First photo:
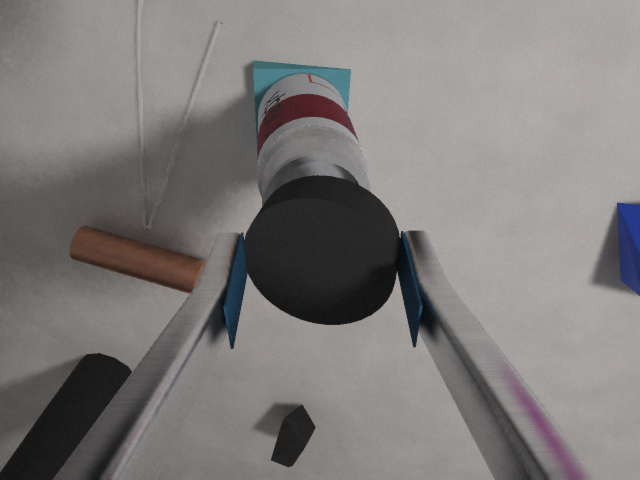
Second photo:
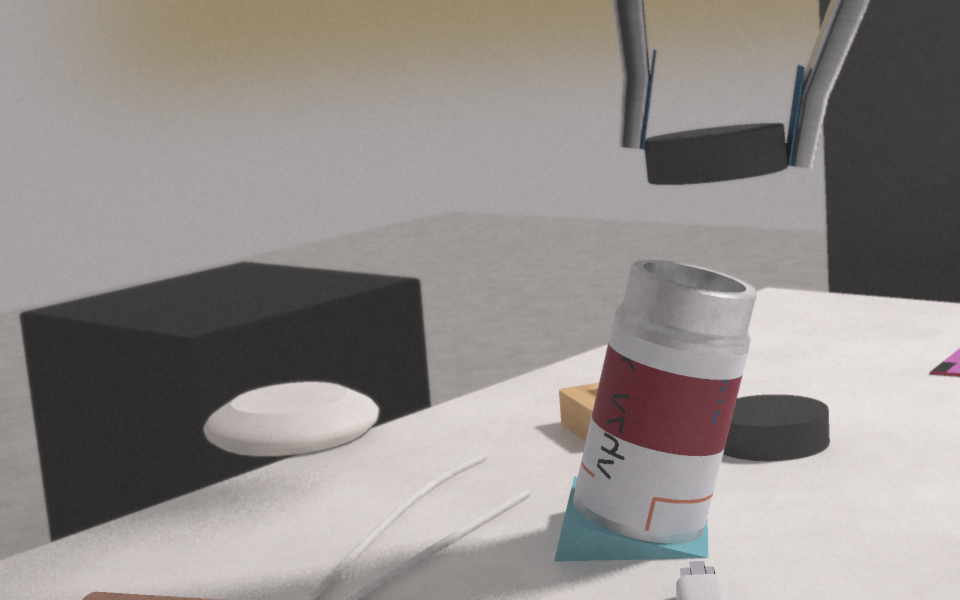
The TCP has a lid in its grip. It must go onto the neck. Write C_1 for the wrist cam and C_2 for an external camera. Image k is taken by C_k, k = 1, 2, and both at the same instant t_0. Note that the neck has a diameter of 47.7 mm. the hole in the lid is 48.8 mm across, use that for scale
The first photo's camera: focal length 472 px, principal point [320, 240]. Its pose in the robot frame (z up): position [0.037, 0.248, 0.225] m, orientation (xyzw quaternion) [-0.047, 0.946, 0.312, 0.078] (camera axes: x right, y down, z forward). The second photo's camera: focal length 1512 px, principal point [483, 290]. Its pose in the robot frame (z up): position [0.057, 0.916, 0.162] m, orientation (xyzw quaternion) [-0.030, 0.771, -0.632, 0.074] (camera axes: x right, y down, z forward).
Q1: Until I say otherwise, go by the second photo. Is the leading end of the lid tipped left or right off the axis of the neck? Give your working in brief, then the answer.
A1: Leading end at [717, 174]
10 mm back along its center line: [714, 148]
If it were straight, that would be at [723, 148]
The difference has a component of 8.7 px left
At about 2.71 px/mm, that's 8.7 / 2.71 = 3.2 mm
Its tail end leans asin(3.2 / 10) = 19° that way, so its leading end points right
Answer: right
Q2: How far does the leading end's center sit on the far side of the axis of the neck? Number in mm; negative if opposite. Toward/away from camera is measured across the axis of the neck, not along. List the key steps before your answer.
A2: The second photo: leading end at [717, 174], neck at [694, 277]
The first photo: leading end at [327, 240], neck at [317, 202]
Let g be the gap along the axis, d the offset away from the second photo's camera, and s the offset to the right in the second photo
s ≈ -0.5 mm
In the second photo it looks 39.0 mm out along the axis: 0.98 g + 0.19 d = 39.0
In the first photo it looks 14.0 mm out along the axis: 0.54 g - 0.82 d + 0.19 s = 14.0
Solving: g = 38.2 mm, d = 8.0 mm
Answer: 8.0
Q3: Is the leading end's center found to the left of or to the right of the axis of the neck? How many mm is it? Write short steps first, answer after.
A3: Leading end at [717, 174], neck at [694, 277]
Gap along the axis ≈ 38.2 mm
Pushed straight on, it lands at [694, 272]
Its miss has a component of 1.5 px left
Scale that way ≈ 2.68 px/mm
Offset = 1.5 / 2.68 = 0.6 mm
Answer: left, 0.6 mm
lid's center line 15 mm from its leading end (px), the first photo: [317, 265]
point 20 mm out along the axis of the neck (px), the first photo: [322, 229]
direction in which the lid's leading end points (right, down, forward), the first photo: [0.22, -0.55, 0.80]
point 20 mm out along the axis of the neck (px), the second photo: [706, 225]
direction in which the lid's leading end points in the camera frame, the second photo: [0.12, 0.98, 0.16]
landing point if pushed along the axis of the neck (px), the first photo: [317, 186]
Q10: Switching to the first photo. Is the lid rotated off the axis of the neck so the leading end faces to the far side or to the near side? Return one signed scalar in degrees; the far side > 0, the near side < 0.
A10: 5
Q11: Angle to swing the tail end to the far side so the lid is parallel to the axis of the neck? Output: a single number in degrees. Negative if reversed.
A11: 5
